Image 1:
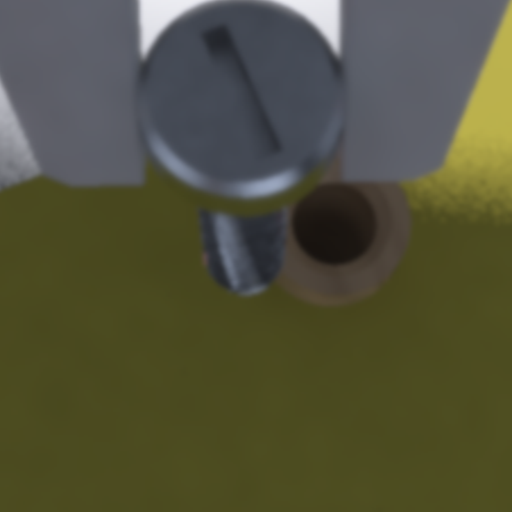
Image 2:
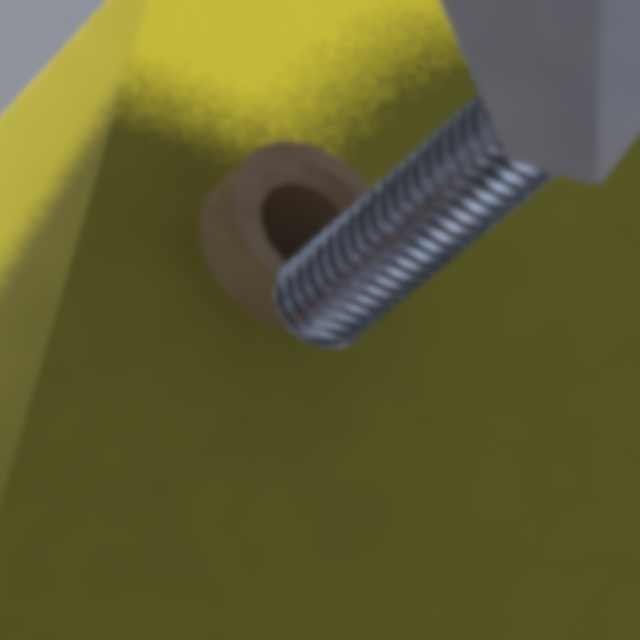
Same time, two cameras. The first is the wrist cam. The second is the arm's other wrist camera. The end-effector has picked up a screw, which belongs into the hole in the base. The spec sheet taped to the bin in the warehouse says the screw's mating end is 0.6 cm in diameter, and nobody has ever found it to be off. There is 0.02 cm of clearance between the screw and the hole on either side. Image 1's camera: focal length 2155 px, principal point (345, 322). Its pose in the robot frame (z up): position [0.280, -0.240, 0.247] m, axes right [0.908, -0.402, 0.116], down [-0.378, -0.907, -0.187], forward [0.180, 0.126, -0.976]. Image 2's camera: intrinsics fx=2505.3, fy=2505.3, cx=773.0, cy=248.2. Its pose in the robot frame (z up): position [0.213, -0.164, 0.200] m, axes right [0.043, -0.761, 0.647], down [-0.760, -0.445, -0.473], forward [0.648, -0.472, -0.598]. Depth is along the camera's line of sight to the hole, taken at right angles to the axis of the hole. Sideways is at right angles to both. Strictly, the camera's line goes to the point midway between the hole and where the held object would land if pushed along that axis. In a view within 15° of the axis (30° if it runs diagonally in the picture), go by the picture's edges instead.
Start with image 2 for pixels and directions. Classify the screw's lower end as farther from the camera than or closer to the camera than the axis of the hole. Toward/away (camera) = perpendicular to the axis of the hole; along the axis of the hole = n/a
closer
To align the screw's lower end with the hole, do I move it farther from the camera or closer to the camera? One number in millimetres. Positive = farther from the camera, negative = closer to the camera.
7
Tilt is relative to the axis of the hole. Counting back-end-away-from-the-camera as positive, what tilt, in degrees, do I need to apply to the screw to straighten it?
4 degrees
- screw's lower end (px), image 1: (244, 255)
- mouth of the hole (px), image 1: (335, 220)
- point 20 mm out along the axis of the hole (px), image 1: (370, 148)
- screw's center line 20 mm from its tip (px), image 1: (243, 184)
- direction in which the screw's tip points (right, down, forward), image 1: [-0.04, 0.19, 0.98]
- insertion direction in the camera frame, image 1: [-0.12, 0.19, 0.98]
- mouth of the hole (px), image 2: (315, 221)
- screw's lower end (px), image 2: (316, 305)
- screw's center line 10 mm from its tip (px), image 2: (406, 228)
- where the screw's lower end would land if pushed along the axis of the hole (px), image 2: (297, 321)
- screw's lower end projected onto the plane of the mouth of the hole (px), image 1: (242, 261)
